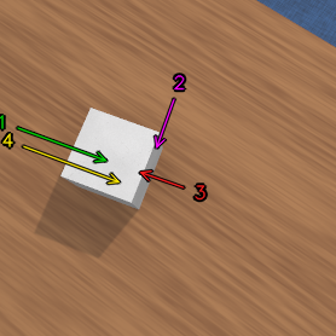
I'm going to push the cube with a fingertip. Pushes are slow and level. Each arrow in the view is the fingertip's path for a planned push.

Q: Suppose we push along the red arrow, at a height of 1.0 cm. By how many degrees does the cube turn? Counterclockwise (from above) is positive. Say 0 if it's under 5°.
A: 0
